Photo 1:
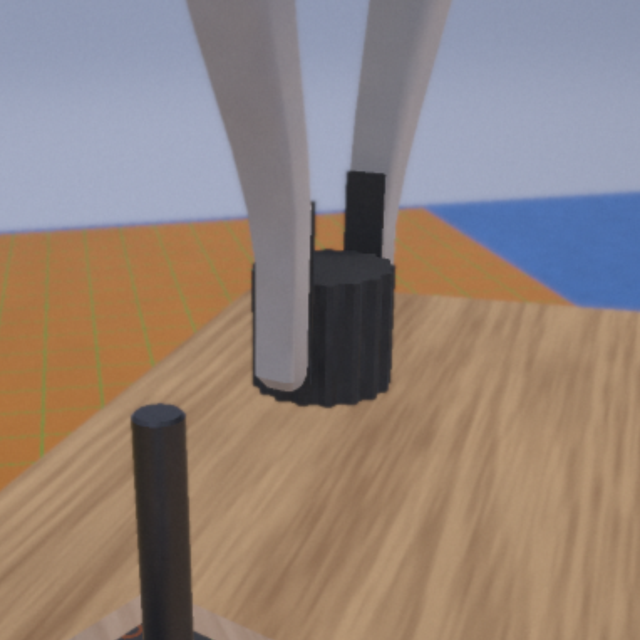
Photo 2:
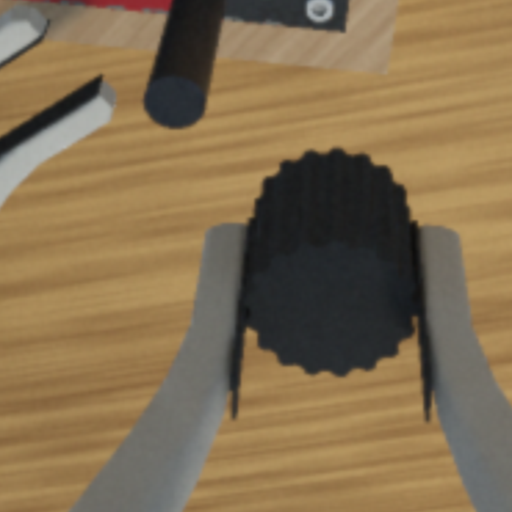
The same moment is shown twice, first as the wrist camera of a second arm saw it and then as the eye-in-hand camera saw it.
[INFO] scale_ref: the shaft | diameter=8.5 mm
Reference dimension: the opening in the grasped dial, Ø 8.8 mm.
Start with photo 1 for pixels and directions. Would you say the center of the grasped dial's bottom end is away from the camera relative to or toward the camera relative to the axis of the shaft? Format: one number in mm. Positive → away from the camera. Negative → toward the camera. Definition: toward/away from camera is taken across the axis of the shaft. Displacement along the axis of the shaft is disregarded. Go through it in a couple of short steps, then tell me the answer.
Photo 1: leading end at (320, 381), shaft at (158, 412)
Photo 2: leading end at (332, 211), shaft at (174, 105)
Let g be the gap along the axis, d the offset away from photo 1's camera, and s the offset to the right in photo 1
s ≈ 25.1 mm
In photo 1 it looks 3.7 mm out along the axis: 0.92 g + 0.38 d - 0.03 s = 3.7
In photo 2 it looks 9.3 mm out along the axis: 0.57 g - 0.6 d + 0.56 s = 9.3
Solving: g = 1.1 mm, d = 9.0 mm
=> 9.0
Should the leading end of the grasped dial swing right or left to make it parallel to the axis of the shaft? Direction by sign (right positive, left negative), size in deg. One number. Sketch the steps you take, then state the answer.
Leading end at (320, 381)
10 mm back along its center line: (321, 320)
If it were straight, that would be at (321, 320)
The difference has a component of 0.0 px left
At about 6.57 px/mm, that's 0.0 / 6.57 = 0.0 mm
Its tail end leans asin(0.0 / 10) = 0° that way
=> 0
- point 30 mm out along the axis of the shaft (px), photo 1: (149, 216)
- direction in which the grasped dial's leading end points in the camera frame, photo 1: [0.04, 0.93, 0.37]
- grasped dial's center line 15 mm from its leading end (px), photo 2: (331, 290)
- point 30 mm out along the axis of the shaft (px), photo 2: (135, 262)
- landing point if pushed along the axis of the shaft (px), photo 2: (332, 206)
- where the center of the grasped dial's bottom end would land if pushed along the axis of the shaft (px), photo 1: (320, 388)
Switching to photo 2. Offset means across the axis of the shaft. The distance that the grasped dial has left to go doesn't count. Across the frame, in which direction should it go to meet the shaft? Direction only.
left
